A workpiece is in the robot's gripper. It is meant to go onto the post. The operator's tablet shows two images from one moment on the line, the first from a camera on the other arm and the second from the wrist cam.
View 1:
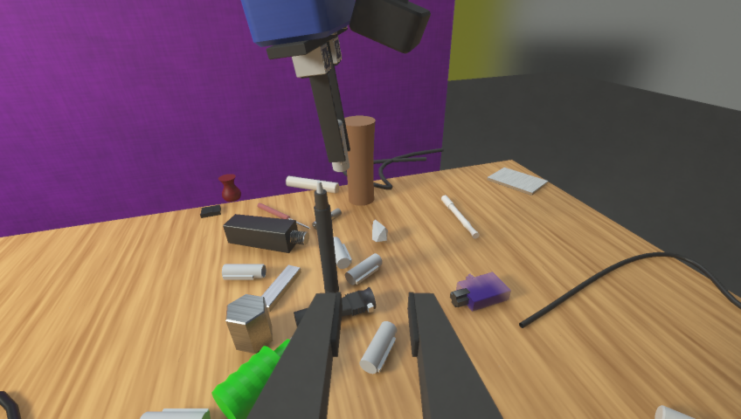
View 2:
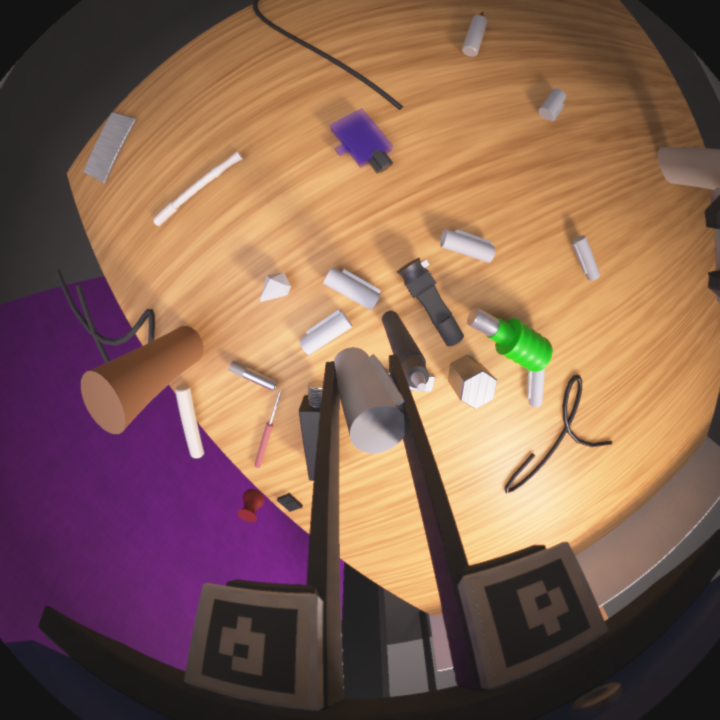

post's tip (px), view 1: [319, 181]
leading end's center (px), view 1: [341, 167]
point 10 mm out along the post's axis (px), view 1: [317, 170]
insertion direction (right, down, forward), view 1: [0.02, 0.85, 0.53]
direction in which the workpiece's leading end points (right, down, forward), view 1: [0.09, 0.74, 0.67]
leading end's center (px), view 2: [351, 365]
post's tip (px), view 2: [421, 387]
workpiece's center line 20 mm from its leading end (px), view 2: [362, 390]
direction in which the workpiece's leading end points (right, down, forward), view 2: [-0.19, -0.38, 0.91]
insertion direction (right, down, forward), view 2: [0.00, -0.36, 0.93]
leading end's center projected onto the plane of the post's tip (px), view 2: [351, 363]
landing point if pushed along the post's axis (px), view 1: [341, 168]
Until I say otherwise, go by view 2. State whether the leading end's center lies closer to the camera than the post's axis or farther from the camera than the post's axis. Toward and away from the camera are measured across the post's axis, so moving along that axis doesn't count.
closer
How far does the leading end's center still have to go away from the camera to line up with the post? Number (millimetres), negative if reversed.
16.4
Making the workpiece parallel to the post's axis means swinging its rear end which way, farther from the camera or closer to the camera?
closer
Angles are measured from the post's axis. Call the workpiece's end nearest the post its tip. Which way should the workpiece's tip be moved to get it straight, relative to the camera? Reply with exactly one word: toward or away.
away
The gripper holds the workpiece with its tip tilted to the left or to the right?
The tip is tilted to the left.
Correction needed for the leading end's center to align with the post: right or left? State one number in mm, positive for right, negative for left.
24.6
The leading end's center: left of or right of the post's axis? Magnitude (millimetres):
24.6 mm left
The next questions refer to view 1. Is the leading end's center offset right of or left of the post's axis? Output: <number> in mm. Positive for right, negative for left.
19.7
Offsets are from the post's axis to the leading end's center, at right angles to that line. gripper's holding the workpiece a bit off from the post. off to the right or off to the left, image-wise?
to the right
